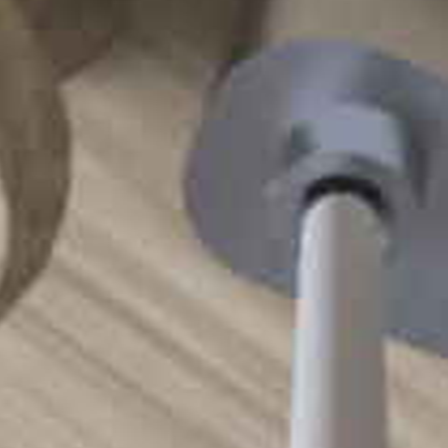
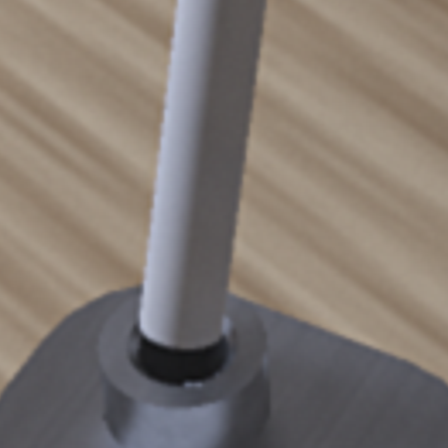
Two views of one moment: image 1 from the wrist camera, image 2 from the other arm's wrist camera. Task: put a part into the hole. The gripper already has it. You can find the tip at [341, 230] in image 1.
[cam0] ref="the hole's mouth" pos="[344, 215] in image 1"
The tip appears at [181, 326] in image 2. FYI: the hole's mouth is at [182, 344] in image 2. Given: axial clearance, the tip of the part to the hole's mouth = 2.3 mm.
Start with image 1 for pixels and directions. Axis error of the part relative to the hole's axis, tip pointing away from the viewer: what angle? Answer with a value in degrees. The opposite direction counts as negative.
18.9

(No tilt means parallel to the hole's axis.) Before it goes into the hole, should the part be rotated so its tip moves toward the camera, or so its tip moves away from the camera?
It should be rotated so its tip moves toward the camera.

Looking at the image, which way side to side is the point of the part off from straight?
Left

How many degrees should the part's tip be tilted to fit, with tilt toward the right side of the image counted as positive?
3.7°

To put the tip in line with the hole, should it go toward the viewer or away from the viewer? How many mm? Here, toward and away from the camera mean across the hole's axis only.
0.0 mm
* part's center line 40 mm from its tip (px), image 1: [340, 393]
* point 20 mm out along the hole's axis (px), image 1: [315, 349]
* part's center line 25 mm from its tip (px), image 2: [214, 61]
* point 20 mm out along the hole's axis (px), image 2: [169, 178]
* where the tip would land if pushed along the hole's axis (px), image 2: [182, 344]
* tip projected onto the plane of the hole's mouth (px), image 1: [344, 215]

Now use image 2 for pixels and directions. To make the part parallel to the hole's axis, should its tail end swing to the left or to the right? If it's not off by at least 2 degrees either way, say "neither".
left

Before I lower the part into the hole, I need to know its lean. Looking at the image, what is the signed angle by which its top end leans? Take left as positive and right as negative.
-10.0°
